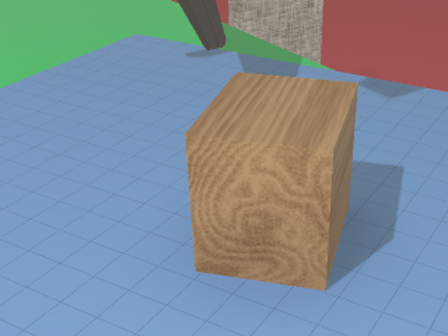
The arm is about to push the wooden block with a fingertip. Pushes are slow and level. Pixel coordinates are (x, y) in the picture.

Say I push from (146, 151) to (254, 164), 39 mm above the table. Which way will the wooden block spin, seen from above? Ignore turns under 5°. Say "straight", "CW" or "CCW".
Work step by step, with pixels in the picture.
In the picture, it goes mostly right.
The center of mass is at (278, 174). Projected to the push's height, it's at (278, 152).
The push's line passes below the center of mass.
Pushing right, below the center of mass, turns it counterclockwise.
Answer: CCW
